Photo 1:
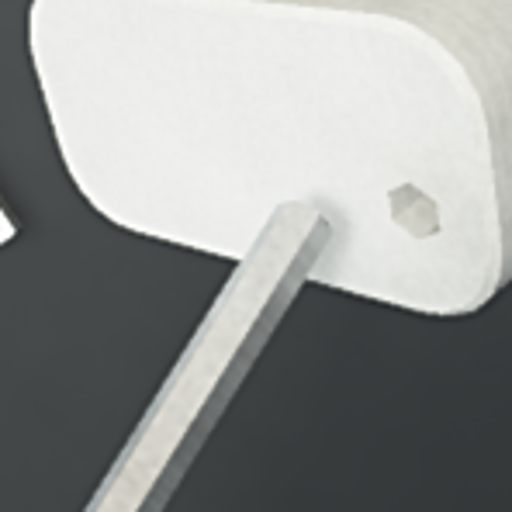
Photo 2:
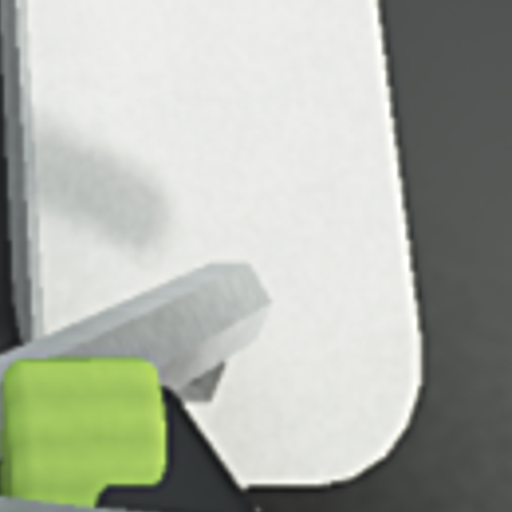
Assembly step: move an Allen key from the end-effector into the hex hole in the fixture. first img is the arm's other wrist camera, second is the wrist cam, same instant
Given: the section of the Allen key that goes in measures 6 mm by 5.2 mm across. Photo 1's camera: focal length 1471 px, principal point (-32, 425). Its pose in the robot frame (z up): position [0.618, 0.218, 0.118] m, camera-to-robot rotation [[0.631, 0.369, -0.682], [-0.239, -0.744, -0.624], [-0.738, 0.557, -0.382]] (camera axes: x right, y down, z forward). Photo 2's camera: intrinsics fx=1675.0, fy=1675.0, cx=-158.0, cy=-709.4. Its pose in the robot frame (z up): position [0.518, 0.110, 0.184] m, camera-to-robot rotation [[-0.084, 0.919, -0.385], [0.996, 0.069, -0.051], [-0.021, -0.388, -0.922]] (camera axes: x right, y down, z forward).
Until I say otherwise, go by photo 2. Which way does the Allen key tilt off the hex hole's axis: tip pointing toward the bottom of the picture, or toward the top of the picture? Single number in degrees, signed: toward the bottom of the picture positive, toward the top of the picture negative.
0
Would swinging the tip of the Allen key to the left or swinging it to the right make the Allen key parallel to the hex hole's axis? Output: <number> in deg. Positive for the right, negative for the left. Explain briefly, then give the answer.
Tip at (236, 299)
20 mm back along its center line: (157, 341)
If it were straight, that would be at (294, 348)
The difference has a component of 130.7 px to the left
At about 14.73 px/mm, that's 130.7 / 14.73 = 8.9 mm
Its tail end leans asin(8.9 / 20) = 26° that way, so its tip points to the right
So: -26
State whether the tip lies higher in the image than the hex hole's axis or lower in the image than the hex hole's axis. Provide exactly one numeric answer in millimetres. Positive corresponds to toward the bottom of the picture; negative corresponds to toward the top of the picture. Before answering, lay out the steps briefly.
Tip at (236, 299), hex hole at (188, 363)
Gap along the axis ≈ 7.8 mm
Pushed straight in, it lands at (217, 283)
Its miss has a component of 80.7 px toward the top of the picture
Scale that way ≈ 14.16 px/mm
Offset = 80.7 / 14.16 = 5.7 mm
So: -5.7
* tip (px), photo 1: (307, 214)
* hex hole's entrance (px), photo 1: (413, 211)
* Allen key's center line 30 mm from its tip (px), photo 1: (138, 486)
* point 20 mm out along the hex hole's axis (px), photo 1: (273, 325)
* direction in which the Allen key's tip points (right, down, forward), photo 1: [0.53, -0.84, 0.09]
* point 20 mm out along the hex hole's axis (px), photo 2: (236, 421)
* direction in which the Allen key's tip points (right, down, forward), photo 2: [0.46, 0.35, 0.82]
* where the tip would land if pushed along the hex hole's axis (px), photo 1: (360, 173)
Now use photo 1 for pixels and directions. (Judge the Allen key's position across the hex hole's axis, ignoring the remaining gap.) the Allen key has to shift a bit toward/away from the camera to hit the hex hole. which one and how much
toward, 2.4 mm
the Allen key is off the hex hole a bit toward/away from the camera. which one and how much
away, 2.4 mm
